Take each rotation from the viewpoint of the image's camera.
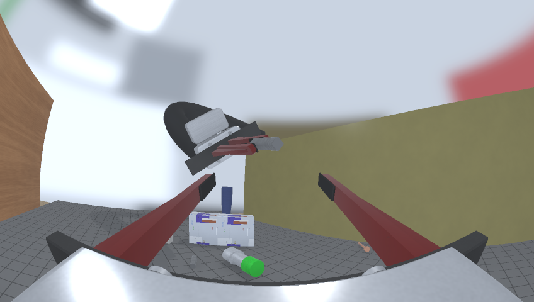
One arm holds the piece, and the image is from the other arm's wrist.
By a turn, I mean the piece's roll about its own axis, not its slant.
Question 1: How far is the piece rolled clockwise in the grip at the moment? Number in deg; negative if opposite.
-19
